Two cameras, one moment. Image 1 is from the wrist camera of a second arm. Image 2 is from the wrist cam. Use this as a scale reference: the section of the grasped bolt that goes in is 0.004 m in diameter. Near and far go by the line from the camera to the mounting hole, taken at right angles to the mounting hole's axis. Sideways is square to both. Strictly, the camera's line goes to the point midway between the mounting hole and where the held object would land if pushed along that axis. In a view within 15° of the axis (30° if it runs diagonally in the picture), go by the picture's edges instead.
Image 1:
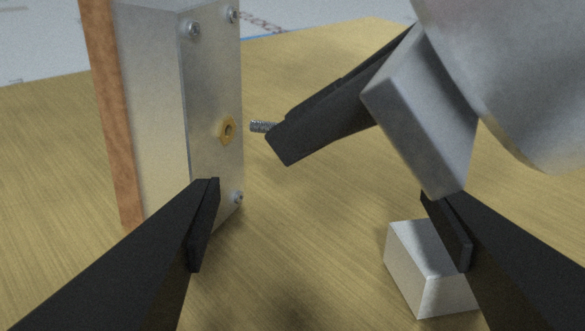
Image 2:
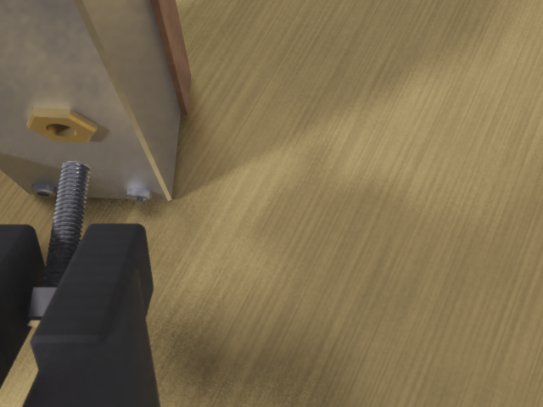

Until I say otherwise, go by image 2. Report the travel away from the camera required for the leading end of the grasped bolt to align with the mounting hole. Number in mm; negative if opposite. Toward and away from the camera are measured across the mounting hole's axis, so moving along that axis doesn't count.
2.9

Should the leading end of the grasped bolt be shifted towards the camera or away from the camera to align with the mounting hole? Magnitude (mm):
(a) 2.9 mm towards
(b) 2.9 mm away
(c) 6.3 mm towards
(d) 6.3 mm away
b

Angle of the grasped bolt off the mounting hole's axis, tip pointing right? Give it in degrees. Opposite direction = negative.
-0.6

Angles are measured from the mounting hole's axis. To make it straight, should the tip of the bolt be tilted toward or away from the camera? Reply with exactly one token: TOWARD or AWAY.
TOWARD

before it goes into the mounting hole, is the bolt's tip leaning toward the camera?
no

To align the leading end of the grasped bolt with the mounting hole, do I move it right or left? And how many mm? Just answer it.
left, 2.9 mm

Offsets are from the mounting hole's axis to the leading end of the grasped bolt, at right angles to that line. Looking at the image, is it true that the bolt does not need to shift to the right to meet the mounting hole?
Yes
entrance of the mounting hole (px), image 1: [228, 130]
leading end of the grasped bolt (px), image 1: [251, 125]
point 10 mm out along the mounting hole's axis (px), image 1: [255, 137]
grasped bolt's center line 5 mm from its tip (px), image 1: [265, 127]
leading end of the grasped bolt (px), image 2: [76, 167]
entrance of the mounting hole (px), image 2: [61, 130]
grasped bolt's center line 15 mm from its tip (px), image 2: [61, 269]
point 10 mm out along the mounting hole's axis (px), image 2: [49, 194]
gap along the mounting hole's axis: 6.4 mm
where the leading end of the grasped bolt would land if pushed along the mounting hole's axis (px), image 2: [83, 126]
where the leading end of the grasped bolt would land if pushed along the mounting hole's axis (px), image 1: [234, 121]
